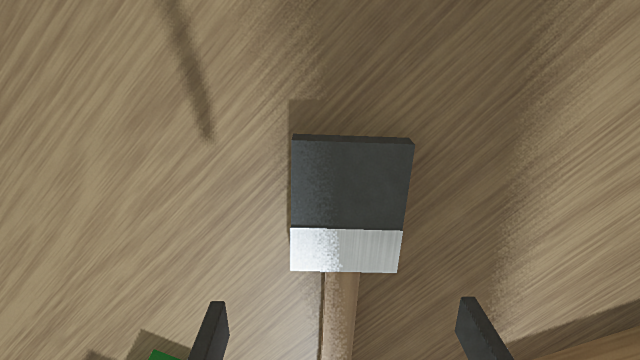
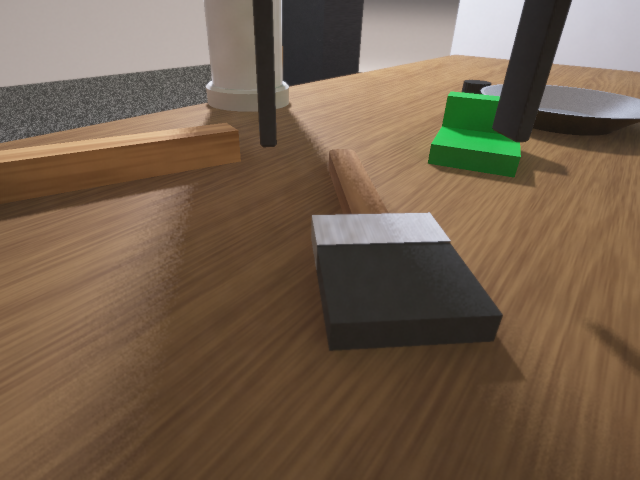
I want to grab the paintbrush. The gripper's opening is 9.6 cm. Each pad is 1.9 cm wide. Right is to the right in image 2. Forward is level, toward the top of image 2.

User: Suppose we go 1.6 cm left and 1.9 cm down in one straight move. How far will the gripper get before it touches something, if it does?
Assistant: All the way
